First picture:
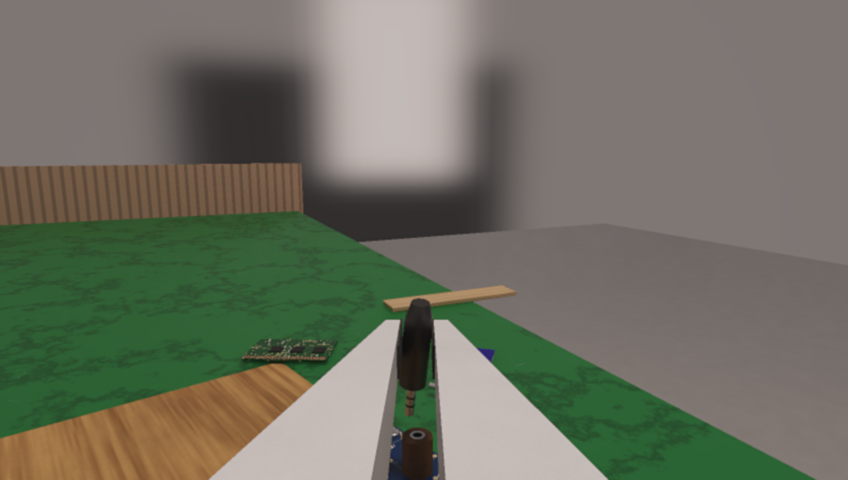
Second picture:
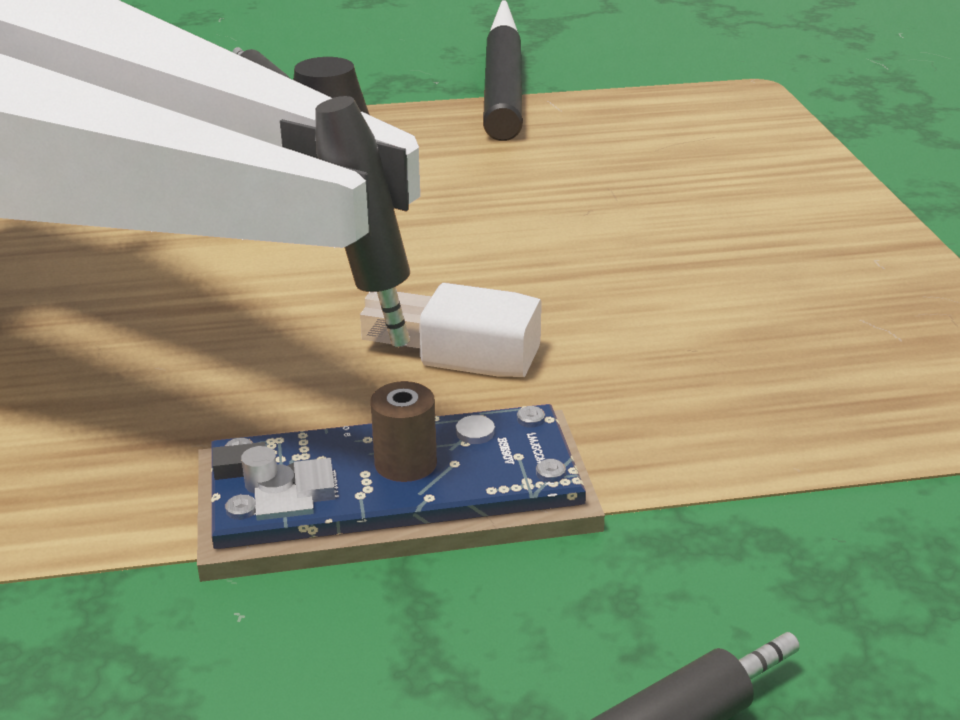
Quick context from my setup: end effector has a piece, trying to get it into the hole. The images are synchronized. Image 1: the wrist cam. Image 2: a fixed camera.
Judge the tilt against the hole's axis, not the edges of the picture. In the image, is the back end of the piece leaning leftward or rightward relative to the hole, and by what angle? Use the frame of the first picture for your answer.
Rightward, 5°
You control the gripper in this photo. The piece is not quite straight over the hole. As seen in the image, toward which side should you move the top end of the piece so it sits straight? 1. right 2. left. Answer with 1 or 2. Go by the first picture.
2
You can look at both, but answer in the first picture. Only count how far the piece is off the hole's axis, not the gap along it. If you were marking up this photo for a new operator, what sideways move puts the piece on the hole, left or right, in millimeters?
Right, 3.1 mm
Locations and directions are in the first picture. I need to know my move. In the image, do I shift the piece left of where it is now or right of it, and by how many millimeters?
Right of it, 3.1 mm
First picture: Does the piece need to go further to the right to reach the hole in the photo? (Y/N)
Y
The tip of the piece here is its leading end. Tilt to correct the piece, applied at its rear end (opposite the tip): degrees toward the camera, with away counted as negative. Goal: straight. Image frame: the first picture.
-10°
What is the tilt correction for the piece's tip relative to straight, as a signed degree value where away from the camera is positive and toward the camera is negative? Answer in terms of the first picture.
-10°
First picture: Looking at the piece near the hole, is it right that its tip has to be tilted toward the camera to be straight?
Yes
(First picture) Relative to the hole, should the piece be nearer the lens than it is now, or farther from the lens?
Farther
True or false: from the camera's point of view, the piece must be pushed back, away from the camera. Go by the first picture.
True
